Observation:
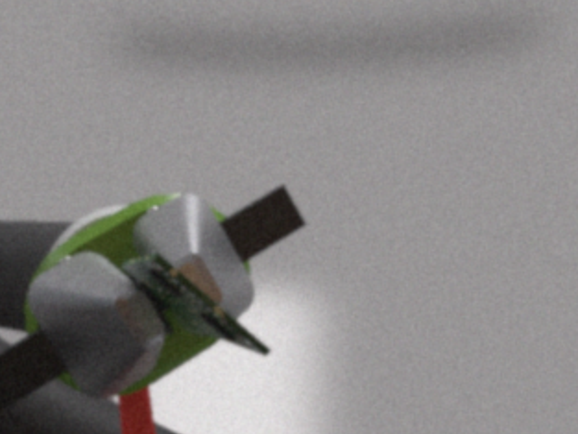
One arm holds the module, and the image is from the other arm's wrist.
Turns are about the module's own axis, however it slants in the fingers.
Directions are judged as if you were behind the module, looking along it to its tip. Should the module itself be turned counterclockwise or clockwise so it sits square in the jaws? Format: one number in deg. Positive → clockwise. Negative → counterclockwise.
-19

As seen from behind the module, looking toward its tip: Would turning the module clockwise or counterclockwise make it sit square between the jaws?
Counterclockwise

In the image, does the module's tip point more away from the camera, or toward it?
Toward

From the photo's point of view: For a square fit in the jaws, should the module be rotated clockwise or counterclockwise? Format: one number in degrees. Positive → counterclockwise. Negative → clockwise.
-19

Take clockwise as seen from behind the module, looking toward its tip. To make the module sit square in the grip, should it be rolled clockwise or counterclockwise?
Counterclockwise
